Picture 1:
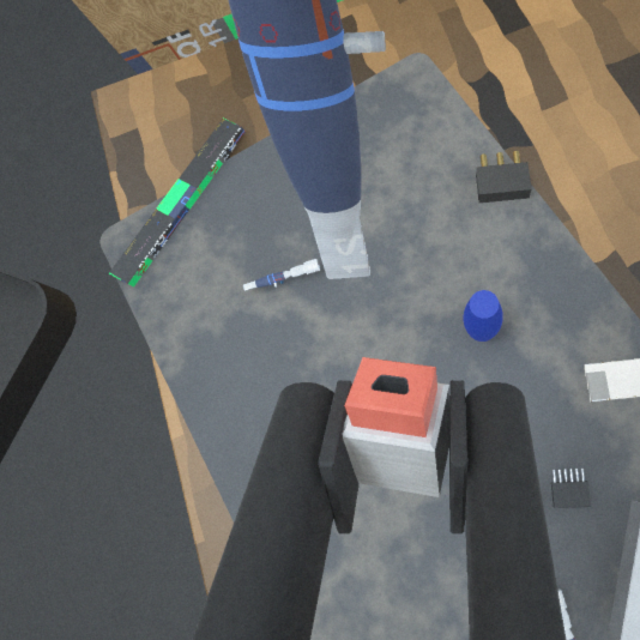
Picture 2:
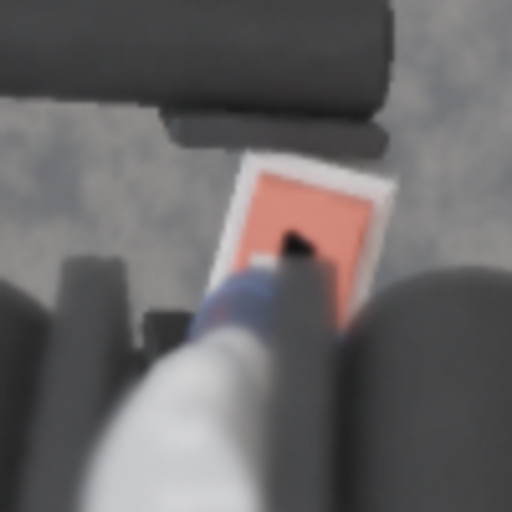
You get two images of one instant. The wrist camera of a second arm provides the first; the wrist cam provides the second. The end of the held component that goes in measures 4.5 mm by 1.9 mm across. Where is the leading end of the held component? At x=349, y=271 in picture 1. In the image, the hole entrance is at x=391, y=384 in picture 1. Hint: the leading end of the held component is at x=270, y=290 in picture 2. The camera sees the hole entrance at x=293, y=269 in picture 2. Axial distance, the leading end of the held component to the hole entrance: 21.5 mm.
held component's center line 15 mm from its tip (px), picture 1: x=315, y=133
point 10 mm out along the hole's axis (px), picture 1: x=381, y=338
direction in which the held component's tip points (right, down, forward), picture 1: [0.03, 0.66, 0.75]
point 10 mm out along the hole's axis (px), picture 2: x=286, y=291
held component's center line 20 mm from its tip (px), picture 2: x=246, y=352
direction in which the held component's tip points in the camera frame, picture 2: [0.01, 0.00, 1.00]
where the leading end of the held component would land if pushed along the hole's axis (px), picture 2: x=288, y=243
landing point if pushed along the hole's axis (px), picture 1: x=378, y=387
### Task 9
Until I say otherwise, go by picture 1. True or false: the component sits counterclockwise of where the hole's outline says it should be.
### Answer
True.
